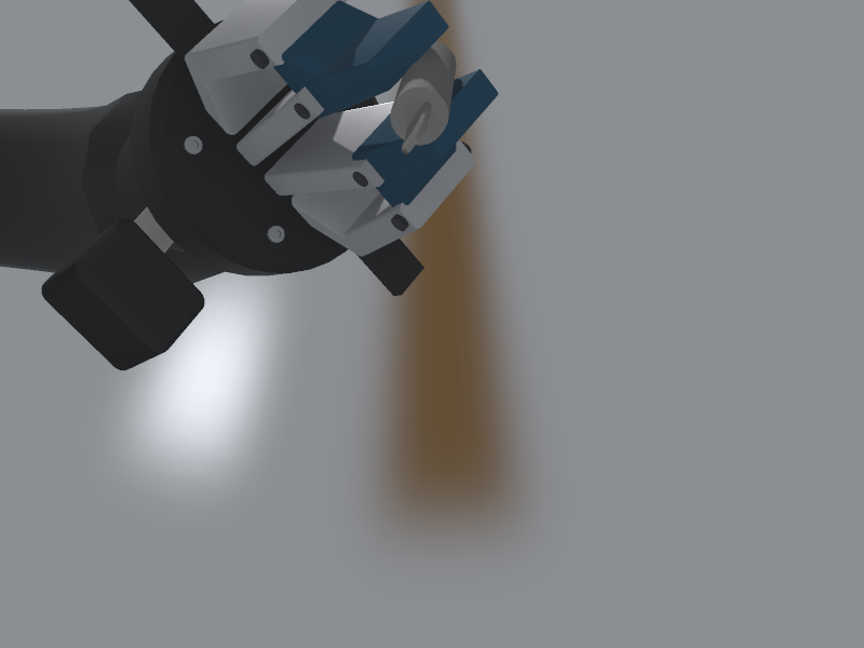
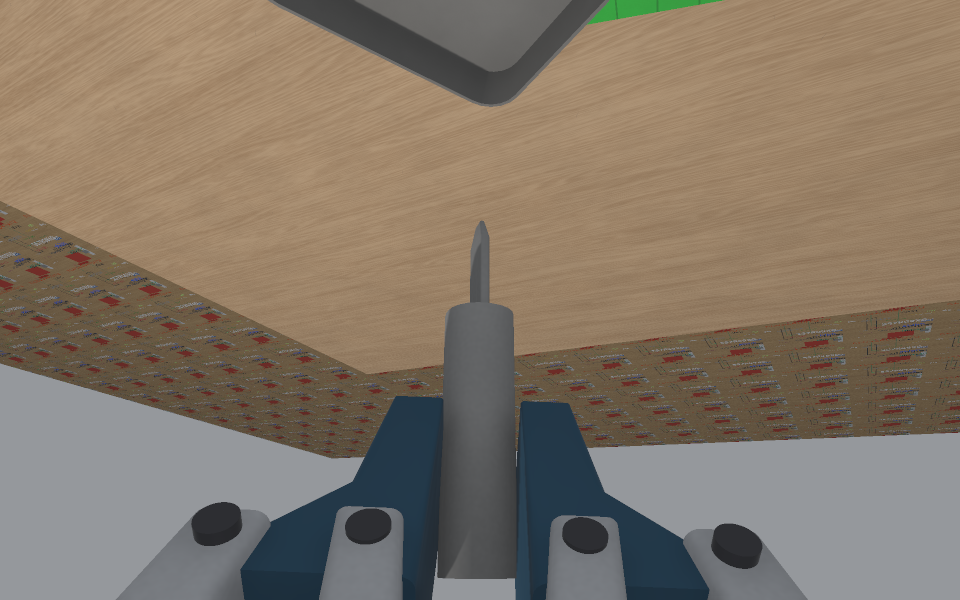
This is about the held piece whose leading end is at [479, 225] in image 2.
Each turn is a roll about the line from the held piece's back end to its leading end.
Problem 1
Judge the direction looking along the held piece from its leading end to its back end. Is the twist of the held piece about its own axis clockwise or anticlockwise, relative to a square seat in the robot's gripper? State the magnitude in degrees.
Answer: anticlockwise, 17°
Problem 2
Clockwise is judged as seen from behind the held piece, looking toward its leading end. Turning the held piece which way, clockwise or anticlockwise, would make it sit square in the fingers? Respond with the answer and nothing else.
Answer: anticlockwise
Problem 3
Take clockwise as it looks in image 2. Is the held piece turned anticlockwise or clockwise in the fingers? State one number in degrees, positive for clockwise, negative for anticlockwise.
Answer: 17
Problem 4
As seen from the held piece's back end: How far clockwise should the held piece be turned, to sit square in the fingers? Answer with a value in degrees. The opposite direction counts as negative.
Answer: -17
